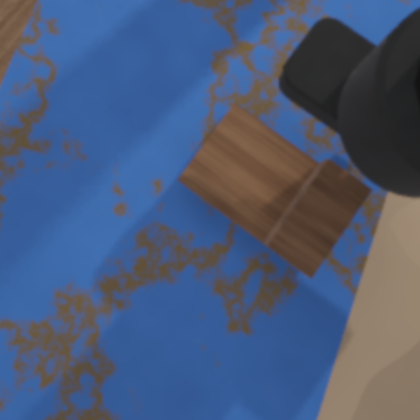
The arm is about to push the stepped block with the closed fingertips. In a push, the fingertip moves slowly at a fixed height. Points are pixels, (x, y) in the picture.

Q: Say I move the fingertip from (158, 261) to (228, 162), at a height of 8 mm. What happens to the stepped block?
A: It slides, and turns clockwise by about 30° (seen from above).
